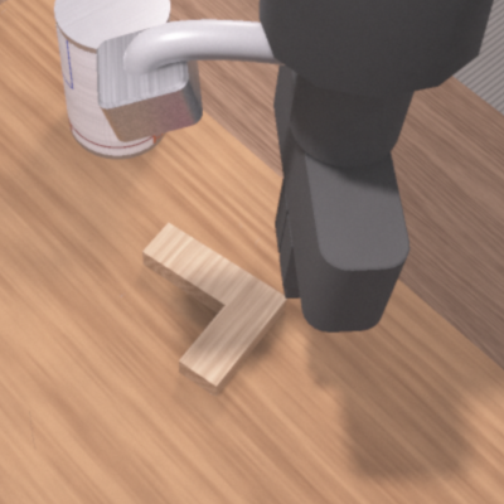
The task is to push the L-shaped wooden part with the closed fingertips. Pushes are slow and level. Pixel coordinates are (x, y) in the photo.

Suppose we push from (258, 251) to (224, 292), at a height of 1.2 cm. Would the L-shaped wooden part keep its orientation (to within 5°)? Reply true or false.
true
